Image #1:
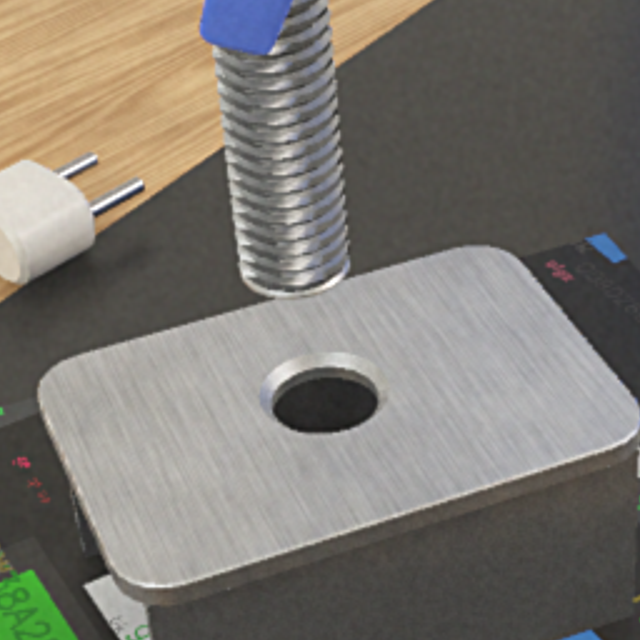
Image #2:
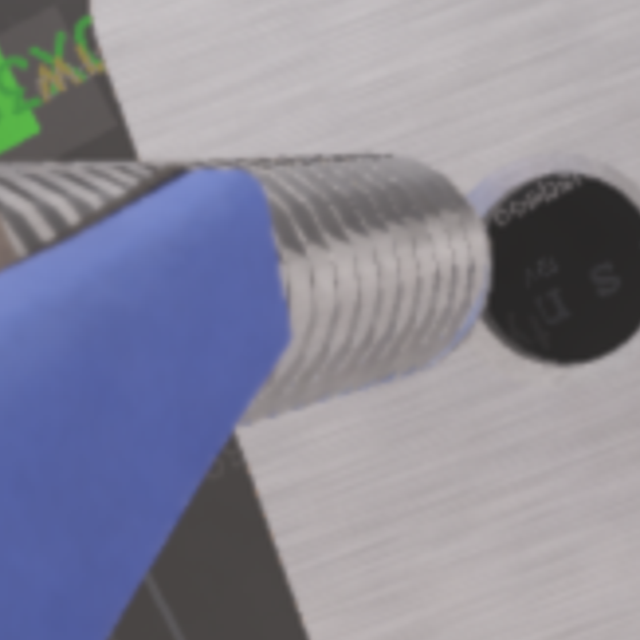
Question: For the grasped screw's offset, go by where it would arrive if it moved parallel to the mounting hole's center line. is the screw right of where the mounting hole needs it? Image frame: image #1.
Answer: no
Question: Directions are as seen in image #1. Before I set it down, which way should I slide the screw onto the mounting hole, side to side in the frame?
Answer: Right
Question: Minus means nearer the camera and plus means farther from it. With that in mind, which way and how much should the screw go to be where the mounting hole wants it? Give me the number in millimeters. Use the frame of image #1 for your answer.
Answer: +3.1 mm
